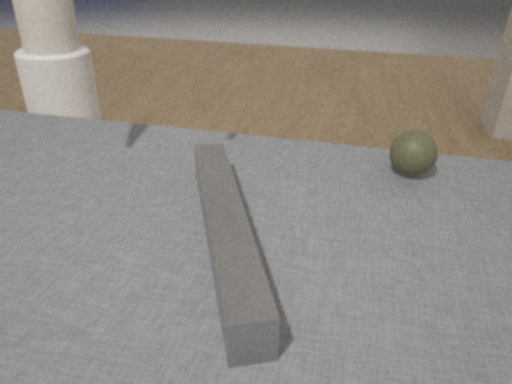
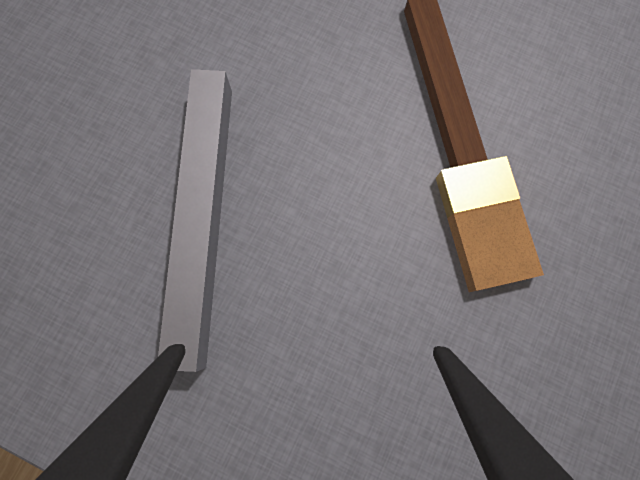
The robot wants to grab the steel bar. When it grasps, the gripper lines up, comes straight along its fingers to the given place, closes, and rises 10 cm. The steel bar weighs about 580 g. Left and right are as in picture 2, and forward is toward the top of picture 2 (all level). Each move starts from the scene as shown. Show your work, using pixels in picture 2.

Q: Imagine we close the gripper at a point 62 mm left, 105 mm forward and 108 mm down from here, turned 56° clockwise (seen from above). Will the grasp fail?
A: Open fingertips: (170, 101) and (232, 198)
Their height above the table: 19 mm
Way in: clear.
The fingers overlap it by 5 mm from their tips.
They meet a corner or a slope.
That's too steep for friction to hold.
Answer: Yes.

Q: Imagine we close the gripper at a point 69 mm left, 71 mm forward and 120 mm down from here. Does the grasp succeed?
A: Open fingertips: (129, 212) and (251, 213)
Their height above the table: 7 mm
Way in: clear.
The fingers overlap it by 19 mm from their tips.
Width at the pads: 19 mm
Once gripped, the pads press on it head-on.
Weight: about 580 g
Center of mass: (198, 215)
The pads can hold that.
Answer: Yes

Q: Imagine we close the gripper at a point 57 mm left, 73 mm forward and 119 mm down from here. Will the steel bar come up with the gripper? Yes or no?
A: Open fingertips: (149, 208) and (271, 210)
Their height above the table: 9 mm
Way in: clear.
The fingers overlap it by 17 mm from their tips.
Width at the pads: 19 mm
Once gripped, the pads press on it head-on.
Weight: about 580 g
Center of mass: (198, 215)
The pads can hold that.
Answer: Yes
